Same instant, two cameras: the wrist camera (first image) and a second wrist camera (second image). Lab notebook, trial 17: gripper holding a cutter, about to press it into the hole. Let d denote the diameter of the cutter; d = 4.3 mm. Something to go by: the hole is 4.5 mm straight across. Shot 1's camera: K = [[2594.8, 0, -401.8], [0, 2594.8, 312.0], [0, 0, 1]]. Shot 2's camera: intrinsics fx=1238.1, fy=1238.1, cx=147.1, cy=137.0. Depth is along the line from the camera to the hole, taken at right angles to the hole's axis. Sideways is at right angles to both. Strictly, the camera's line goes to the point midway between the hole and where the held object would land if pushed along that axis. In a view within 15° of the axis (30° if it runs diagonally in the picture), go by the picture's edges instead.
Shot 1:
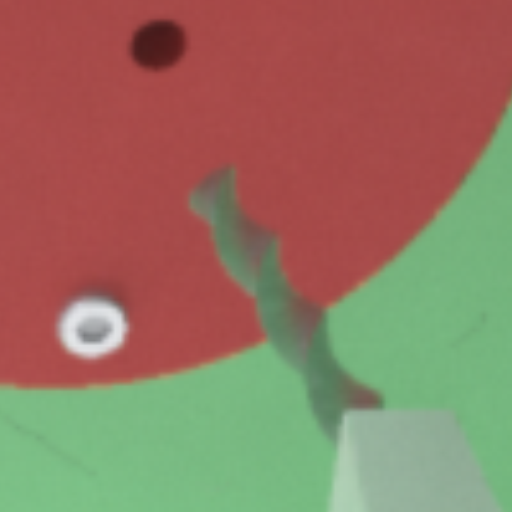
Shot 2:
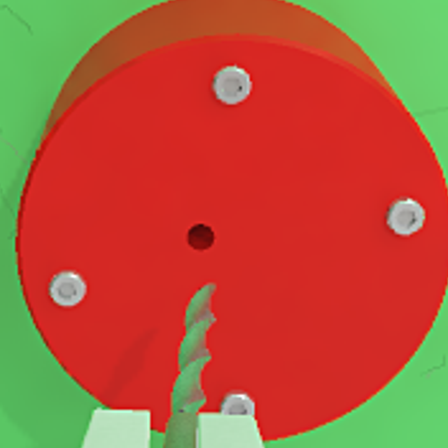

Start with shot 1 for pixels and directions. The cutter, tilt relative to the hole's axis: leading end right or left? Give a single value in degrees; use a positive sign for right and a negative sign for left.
-5

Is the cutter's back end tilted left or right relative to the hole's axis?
right

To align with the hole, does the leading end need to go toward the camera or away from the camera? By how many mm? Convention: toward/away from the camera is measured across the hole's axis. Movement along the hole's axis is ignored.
0 mm

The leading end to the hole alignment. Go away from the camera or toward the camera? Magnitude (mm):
0 mm

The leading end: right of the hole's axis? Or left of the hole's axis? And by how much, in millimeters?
0 mm
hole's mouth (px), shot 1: [158, 45]
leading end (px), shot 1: [212, 186]
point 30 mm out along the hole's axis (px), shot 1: [231, 235]
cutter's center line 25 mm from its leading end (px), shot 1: [319, 360]
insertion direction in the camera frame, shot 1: [0.01, -0.53, 0.85]
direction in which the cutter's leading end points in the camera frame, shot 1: [-0.07, -0.49, 0.87]
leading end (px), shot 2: [204, 293]
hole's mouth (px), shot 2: [200, 237]
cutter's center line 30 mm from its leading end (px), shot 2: [188, 401]
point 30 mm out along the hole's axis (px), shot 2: [205, 314]
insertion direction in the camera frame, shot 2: [0.02, -0.28, 0.96]
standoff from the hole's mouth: 23 mm
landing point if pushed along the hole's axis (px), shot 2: [200, 237]
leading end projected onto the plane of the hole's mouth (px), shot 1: [158, 45]
